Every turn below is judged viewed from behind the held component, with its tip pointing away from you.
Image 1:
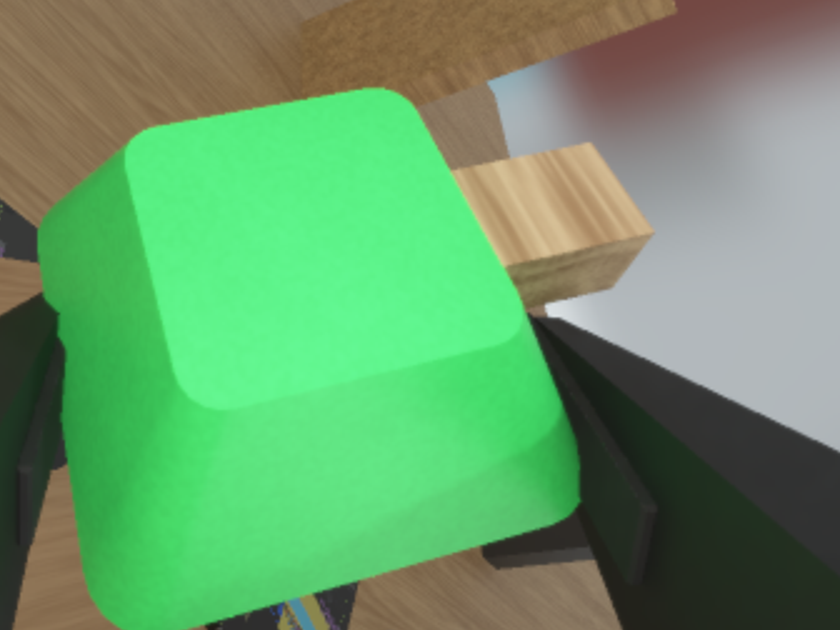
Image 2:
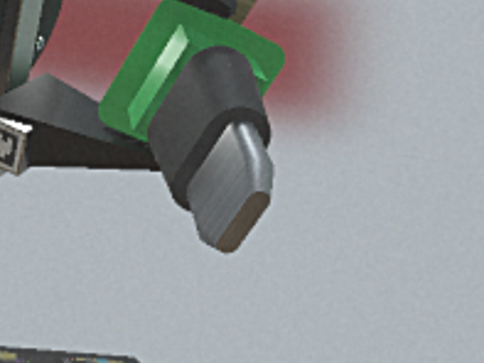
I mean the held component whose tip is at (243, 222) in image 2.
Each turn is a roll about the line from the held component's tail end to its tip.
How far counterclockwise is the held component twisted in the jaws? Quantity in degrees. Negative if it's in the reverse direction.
17
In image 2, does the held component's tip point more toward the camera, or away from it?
toward
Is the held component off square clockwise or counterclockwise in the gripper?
counterclockwise
